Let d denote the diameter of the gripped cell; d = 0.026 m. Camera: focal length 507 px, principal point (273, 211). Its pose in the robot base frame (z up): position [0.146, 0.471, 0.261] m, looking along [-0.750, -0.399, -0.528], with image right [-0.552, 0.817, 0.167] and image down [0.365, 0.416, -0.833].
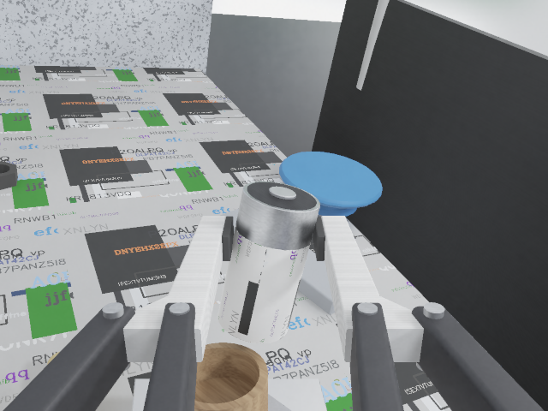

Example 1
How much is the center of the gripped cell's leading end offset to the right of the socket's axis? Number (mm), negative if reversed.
12.4
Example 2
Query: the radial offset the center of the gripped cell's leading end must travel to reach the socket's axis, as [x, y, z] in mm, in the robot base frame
[23.6, 2.7, 1.8]
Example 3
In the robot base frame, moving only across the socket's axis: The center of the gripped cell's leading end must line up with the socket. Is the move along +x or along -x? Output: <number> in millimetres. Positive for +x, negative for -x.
23.6
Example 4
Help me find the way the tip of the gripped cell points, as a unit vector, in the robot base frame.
[0.18, 0.07, -0.98]
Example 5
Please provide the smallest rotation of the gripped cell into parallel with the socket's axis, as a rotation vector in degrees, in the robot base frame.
[9, 7, 2]
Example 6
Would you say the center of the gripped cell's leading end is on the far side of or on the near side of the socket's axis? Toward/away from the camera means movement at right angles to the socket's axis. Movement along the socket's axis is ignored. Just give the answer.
Far side
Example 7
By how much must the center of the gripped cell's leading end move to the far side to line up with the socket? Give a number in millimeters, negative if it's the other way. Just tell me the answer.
-20.3
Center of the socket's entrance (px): (218, 373)
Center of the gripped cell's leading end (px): (252, 321)
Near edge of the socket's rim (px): (218, 403)
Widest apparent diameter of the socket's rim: 83 px
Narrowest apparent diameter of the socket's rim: 55 px
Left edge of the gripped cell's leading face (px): (217, 317)
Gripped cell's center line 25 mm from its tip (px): (266, 261)
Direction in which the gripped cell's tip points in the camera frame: [-0.21, 0.91, 0.36]
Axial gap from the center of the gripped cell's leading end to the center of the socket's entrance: 5.4 mm
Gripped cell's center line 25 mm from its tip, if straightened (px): (251, 260)
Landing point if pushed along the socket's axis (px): (253, 333)
